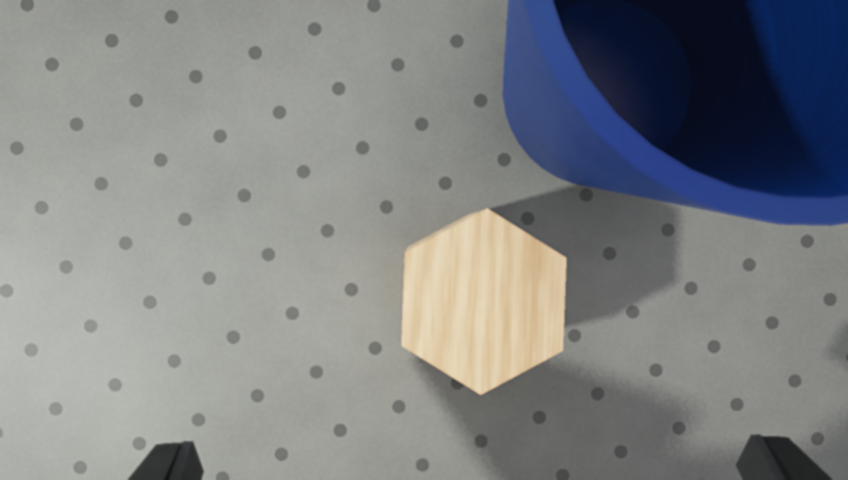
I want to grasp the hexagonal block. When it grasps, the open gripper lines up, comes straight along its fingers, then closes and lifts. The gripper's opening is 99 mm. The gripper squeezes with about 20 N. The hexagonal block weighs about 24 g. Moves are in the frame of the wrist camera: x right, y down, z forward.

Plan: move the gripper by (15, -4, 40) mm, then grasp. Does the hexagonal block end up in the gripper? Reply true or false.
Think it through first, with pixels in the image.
Open fingertips: (320, 382) and (717, 378)
Their height above the table: 14 mm
Way in: clear.
Between the pads: nothing. They close 2 mm to the side of it.
Answer: false
